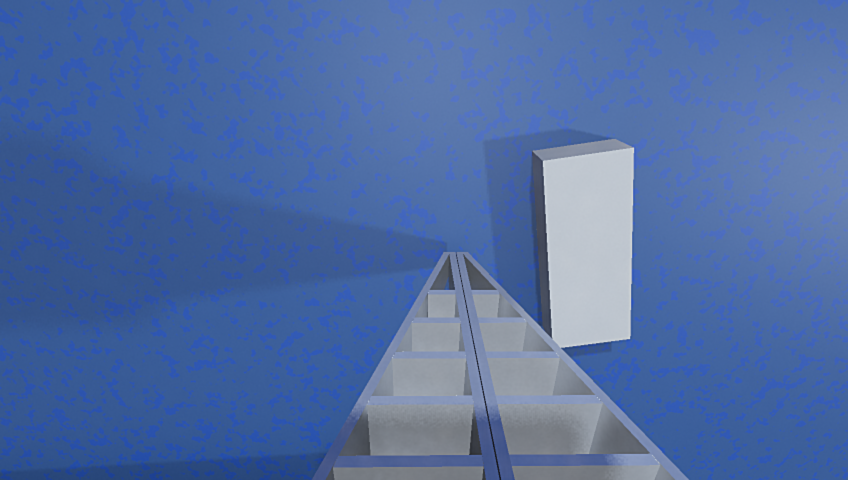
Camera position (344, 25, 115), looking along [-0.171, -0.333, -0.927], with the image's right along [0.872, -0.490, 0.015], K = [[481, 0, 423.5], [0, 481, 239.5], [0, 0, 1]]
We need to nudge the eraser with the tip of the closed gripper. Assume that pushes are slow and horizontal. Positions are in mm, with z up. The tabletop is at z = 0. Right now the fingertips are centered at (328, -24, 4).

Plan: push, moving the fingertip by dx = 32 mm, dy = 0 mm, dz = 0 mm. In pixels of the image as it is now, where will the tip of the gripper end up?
(571, 203)

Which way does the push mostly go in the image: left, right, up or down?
right

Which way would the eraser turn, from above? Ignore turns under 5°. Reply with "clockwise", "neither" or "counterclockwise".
clockwise

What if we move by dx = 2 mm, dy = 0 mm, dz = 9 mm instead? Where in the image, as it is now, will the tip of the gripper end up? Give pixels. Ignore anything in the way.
(466, 274)

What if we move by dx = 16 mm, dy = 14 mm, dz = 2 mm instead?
(487, 189)
